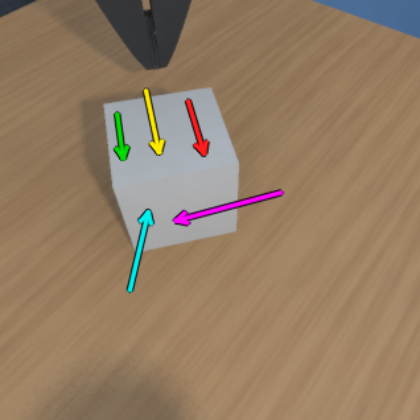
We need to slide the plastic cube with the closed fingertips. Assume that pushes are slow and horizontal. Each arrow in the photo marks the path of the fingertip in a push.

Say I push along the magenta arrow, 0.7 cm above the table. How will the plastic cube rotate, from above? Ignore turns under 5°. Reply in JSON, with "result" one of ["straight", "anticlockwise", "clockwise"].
{"result": "clockwise"}
